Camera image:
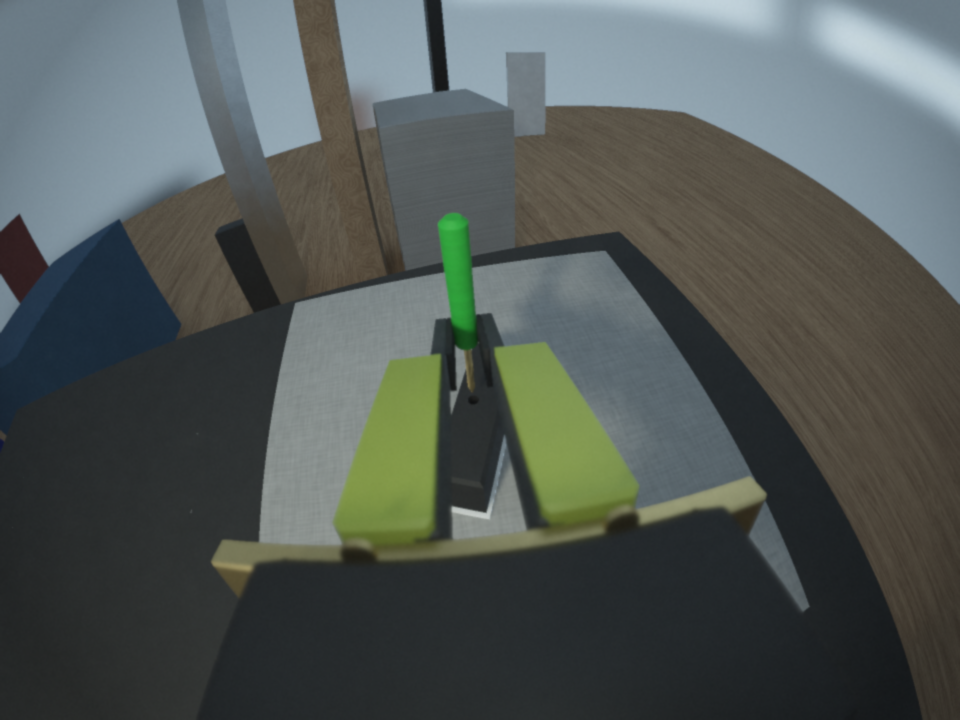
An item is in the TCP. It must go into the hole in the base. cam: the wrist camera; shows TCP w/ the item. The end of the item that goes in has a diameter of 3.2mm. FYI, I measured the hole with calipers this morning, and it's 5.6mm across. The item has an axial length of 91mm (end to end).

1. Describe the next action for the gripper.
It's lined up and straight, so guide it straight in.
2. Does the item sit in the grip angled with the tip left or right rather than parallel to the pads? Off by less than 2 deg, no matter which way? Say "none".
none
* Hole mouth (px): [473, 399]
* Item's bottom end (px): [472, 392]
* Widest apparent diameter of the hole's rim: 11 px
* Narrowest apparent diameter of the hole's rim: 9 px
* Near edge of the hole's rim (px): [473, 404]
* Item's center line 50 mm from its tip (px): [463, 314]
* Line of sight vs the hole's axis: 36 deg
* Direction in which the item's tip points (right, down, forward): [0.05, 0.65, 0.76]
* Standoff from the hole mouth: 7.0 mm
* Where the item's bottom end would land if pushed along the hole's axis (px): [473, 401]
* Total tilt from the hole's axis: 1 deg
